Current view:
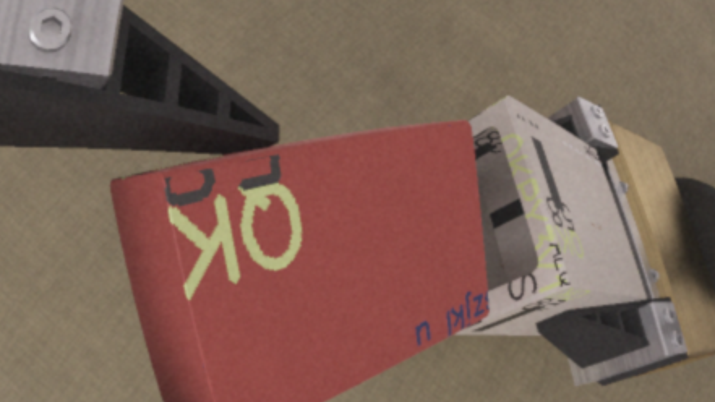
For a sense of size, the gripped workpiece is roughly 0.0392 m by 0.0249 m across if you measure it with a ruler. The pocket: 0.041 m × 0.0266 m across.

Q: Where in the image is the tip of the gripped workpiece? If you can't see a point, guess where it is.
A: (434, 219)
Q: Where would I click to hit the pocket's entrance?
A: (476, 213)
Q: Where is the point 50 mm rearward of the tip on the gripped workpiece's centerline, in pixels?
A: (213, 291)
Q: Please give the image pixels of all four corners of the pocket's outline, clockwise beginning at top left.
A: (421, 168), (495, 122), (541, 268), (455, 305)
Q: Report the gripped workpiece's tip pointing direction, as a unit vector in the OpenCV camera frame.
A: [0.69, -0.29, 0.66]
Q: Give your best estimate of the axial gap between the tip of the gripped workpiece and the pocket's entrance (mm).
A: 30.8 mm
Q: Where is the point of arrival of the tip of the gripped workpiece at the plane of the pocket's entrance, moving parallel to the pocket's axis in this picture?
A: (513, 239)
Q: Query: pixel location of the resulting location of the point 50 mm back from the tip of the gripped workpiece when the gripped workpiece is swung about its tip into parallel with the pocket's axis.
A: (216, 169)
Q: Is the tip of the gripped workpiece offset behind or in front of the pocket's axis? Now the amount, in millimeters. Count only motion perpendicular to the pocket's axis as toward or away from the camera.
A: in front, 13.1 mm
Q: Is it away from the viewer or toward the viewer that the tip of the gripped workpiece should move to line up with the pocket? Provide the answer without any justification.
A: away
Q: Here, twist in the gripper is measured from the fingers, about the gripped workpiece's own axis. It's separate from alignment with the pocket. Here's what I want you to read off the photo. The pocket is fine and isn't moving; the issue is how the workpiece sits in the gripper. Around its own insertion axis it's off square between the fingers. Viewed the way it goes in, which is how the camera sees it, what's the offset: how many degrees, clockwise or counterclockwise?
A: 7 degrees clockwise
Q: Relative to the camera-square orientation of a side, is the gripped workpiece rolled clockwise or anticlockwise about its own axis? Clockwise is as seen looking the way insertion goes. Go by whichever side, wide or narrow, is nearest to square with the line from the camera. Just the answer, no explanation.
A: clockwise
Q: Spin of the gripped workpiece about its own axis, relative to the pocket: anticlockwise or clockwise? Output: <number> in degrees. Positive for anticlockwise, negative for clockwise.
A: -27
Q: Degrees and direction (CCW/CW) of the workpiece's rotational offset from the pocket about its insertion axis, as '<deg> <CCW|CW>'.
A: 27 CW
